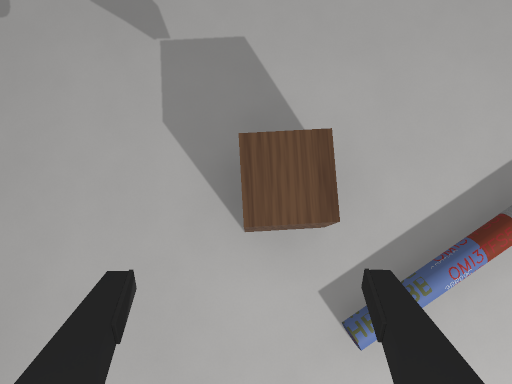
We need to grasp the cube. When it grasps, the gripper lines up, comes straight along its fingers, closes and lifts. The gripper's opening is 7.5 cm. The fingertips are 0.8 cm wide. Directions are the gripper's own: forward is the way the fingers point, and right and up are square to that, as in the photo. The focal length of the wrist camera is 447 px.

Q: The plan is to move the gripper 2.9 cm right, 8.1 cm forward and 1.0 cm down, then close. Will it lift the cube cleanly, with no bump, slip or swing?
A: Yes.

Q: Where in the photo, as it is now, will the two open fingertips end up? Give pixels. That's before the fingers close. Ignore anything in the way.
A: (231, 180) and (382, 180)

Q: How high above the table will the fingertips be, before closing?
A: 1.9 cm

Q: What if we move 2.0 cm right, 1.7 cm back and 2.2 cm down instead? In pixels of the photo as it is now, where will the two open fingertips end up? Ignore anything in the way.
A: (195, 366) and (425, 364)

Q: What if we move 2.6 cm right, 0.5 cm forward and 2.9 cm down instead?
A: (219, 326) and (419, 325)

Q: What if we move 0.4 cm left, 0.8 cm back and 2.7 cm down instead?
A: (128, 352) and (344, 350)

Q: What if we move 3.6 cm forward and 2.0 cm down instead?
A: (159, 254) and (337, 253)

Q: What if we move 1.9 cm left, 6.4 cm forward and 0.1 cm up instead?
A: (123, 177) and (290, 177)

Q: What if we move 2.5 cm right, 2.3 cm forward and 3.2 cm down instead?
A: (217, 297) and (399, 296)
